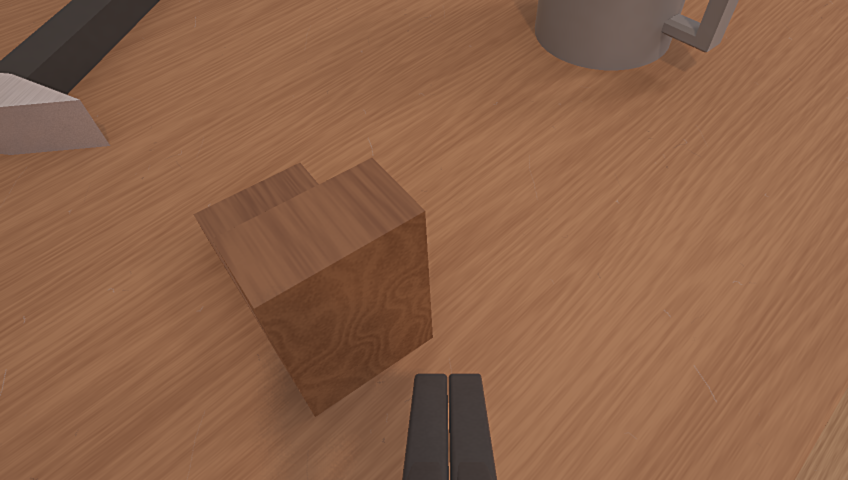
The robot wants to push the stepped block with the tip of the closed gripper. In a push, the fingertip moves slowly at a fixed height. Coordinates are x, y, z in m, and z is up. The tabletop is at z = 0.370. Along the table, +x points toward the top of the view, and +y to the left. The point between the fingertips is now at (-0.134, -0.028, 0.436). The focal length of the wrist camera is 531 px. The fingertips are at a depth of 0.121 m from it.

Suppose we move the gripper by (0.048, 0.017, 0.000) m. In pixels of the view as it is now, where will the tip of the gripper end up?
(385, 231)

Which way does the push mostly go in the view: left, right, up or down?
up

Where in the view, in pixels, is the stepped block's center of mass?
(319, 277)

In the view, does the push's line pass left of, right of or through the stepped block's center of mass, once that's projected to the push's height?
Right of it

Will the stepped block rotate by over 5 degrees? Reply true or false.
true
